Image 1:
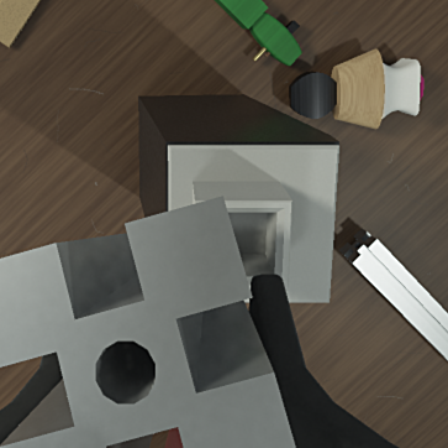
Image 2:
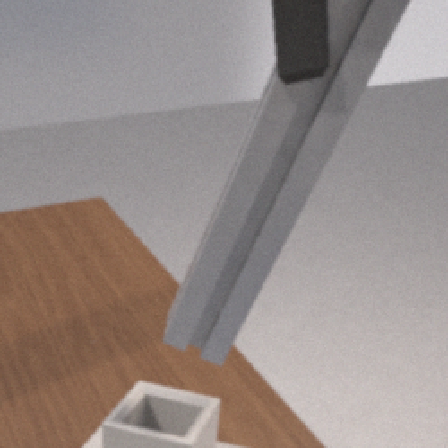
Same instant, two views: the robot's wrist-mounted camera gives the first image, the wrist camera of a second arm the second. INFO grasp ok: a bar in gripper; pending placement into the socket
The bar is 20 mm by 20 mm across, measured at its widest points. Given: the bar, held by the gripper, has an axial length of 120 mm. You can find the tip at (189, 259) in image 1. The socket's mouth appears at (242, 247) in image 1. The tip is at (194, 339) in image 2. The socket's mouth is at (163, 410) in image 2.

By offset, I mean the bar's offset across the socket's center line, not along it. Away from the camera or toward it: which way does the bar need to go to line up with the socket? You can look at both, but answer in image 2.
toward

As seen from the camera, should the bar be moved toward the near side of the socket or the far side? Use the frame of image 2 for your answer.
near

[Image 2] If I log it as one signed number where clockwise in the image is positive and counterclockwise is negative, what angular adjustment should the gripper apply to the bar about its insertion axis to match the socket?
16°

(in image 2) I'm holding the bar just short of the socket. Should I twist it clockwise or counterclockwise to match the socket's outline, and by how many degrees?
Clockwise, 16 degrees.

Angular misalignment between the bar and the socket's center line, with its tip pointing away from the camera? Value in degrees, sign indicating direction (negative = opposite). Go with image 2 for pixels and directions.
3

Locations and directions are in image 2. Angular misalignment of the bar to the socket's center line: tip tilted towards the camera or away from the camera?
Away

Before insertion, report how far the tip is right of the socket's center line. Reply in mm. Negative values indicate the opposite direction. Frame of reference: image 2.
9

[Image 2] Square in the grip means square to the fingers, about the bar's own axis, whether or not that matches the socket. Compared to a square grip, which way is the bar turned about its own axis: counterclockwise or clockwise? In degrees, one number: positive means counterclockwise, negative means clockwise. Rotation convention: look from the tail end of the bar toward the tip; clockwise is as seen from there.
16

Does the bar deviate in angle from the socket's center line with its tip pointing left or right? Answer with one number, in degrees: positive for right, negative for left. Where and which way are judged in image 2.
-20

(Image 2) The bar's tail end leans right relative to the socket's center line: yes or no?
Yes

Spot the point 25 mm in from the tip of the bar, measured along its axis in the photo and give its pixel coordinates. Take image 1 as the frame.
(185, 266)

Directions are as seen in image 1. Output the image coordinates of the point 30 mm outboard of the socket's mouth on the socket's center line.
(256, 291)

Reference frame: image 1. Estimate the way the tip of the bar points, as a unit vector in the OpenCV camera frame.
[0.07, 0.12, 0.99]

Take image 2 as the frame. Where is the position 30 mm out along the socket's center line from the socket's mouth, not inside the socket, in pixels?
(166, 321)

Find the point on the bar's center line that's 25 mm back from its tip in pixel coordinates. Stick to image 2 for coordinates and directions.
(227, 268)

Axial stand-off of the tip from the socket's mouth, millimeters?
18 mm

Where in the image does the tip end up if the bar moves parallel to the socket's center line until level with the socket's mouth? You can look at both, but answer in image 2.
(190, 388)

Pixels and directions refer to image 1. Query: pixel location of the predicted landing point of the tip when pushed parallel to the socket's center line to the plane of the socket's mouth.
(187, 236)
